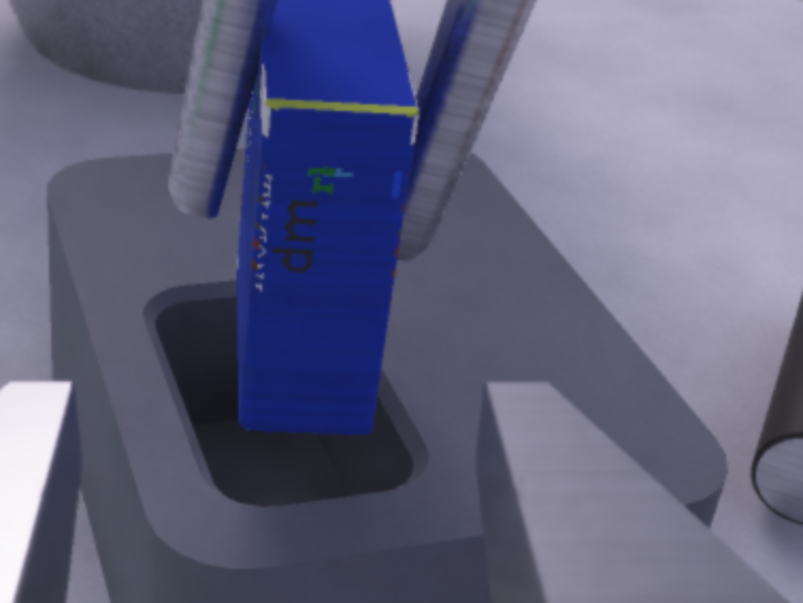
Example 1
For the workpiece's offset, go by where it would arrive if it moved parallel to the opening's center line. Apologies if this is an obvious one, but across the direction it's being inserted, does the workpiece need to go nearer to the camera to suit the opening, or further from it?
further
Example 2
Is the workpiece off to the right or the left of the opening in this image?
The right
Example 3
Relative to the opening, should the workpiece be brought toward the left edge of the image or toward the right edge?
It should be brought toward the left edge.
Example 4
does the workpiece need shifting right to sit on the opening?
no
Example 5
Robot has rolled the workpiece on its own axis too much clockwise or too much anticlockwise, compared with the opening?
clockwise
